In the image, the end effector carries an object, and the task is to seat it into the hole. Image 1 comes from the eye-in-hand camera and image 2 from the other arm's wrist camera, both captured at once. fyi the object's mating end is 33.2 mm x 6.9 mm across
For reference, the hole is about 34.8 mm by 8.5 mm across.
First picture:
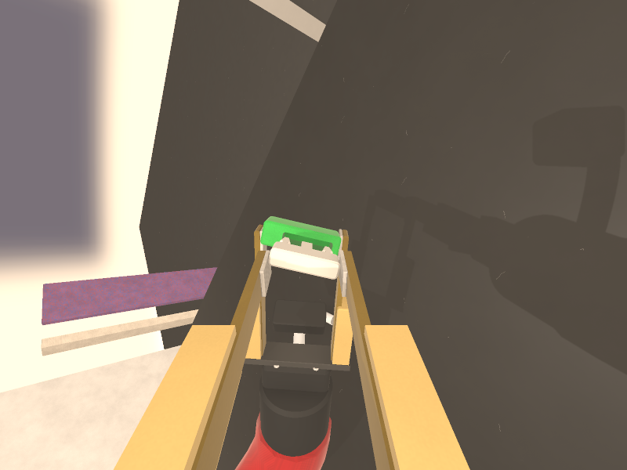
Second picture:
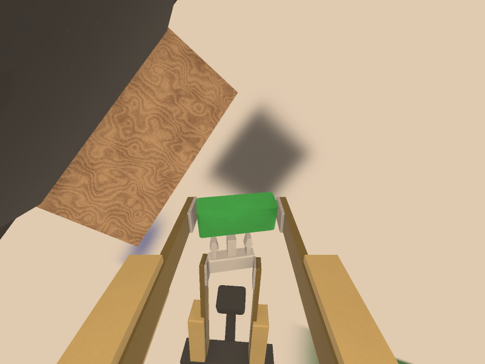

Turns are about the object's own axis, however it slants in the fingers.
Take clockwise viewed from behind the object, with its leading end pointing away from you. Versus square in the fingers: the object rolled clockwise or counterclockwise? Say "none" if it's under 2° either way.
Clockwise

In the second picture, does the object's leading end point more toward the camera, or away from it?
Toward
